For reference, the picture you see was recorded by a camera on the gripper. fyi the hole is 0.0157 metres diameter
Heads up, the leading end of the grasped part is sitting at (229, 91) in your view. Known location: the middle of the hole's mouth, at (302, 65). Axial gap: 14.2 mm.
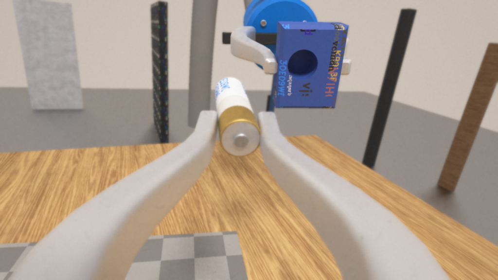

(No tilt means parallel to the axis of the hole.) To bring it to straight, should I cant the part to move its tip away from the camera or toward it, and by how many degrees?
Tip away from the camera, 2°
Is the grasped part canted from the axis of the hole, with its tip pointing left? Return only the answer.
yes
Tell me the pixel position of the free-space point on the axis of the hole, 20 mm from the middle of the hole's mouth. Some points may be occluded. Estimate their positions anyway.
(311, 75)
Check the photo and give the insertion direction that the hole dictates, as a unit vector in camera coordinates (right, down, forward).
[-0.03, -0.47, 0.88]
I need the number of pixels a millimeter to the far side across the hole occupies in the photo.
1.9
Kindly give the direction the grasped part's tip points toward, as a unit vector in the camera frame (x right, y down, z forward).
[-0.13, -0.47, 0.87]
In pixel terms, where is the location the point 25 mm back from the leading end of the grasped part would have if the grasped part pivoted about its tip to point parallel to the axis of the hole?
(227, 111)
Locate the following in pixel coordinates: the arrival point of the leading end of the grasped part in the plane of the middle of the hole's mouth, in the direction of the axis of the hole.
(230, 83)
